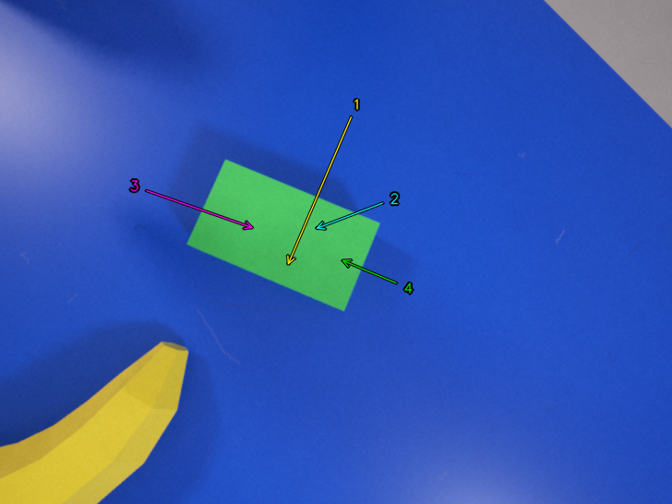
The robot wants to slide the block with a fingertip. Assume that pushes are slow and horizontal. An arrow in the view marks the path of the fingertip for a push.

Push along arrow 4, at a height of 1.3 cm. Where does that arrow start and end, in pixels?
From (396, 283) to (342, 260)

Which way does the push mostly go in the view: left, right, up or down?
left

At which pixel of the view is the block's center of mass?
(285, 237)

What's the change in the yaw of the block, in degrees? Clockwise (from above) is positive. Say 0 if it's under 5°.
0
